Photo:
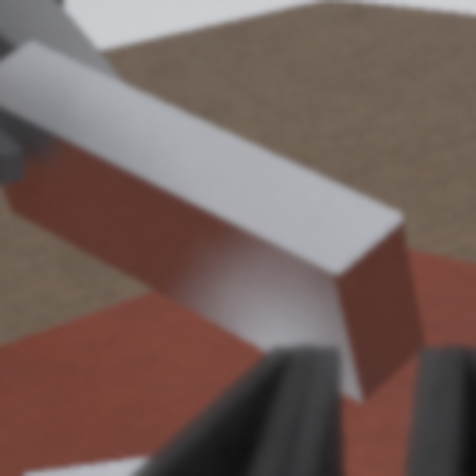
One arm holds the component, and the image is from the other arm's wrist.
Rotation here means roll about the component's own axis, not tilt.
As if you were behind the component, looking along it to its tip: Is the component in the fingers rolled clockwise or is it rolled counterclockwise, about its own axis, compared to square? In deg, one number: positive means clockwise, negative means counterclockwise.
20
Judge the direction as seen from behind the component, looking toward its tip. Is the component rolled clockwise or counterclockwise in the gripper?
clockwise
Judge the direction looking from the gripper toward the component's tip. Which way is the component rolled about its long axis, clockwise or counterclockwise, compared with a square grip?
clockwise
